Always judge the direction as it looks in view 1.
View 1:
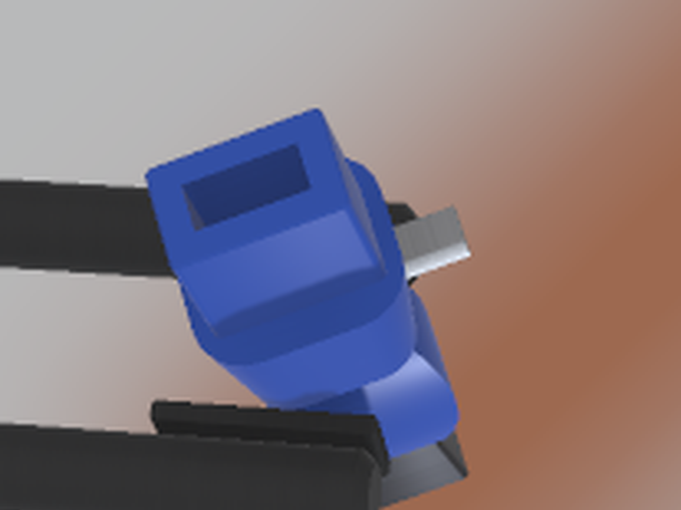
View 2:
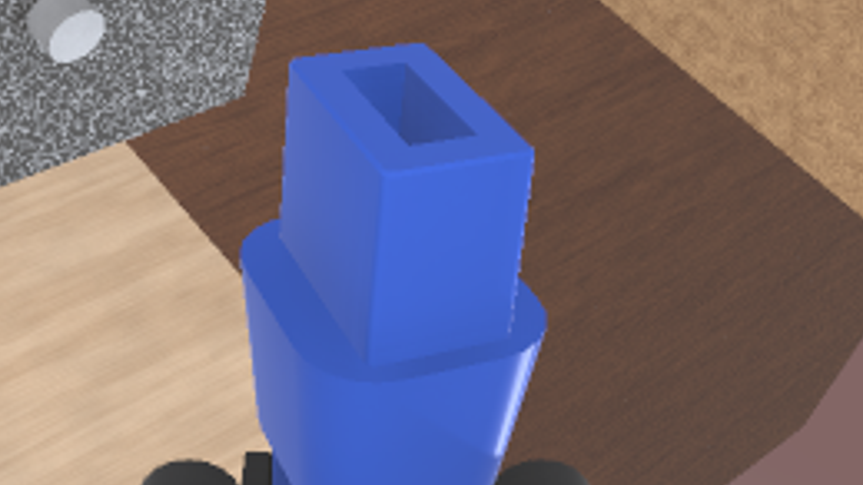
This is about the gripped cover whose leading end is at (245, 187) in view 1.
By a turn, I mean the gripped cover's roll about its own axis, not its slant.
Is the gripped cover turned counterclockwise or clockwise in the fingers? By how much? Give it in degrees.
24° counterclockwise
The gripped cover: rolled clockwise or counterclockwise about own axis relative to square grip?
Counterclockwise
